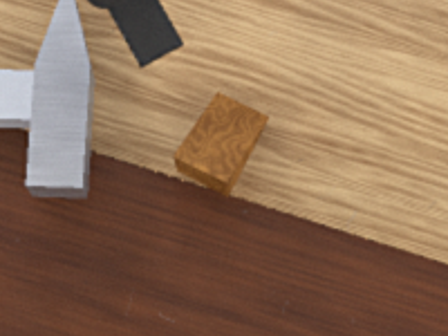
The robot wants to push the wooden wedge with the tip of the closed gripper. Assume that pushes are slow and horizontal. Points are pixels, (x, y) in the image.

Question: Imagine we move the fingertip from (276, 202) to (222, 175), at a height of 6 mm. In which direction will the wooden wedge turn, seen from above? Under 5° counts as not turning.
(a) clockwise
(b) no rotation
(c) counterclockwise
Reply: a
